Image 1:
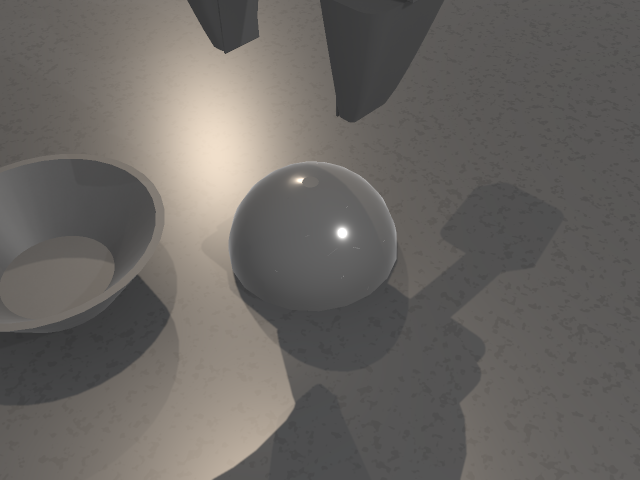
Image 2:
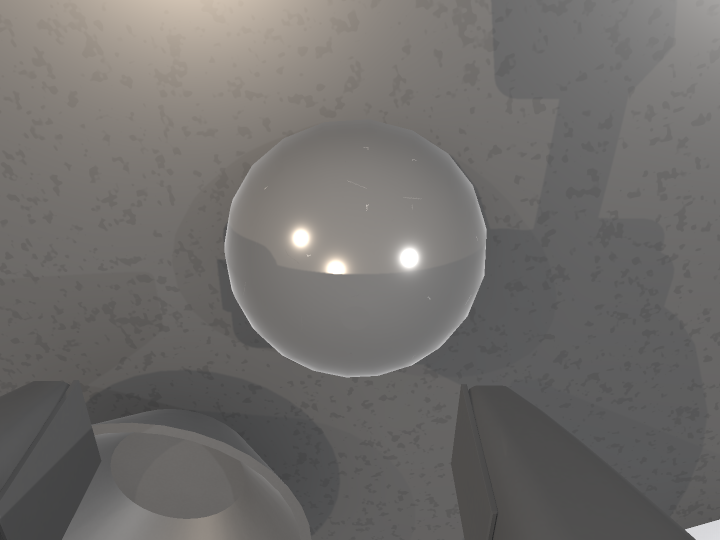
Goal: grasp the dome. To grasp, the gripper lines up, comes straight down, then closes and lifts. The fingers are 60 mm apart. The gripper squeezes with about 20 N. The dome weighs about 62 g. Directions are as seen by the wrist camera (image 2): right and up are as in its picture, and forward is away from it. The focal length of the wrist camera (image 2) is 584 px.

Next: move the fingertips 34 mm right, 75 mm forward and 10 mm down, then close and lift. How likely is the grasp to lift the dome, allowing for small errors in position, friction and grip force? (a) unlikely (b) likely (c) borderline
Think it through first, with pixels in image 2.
Open fingertips: [324, 388] and [528, 390]
Their height above the table: 17 mm
Way in: a finger hits the dome at [323, 371].
Answer: a
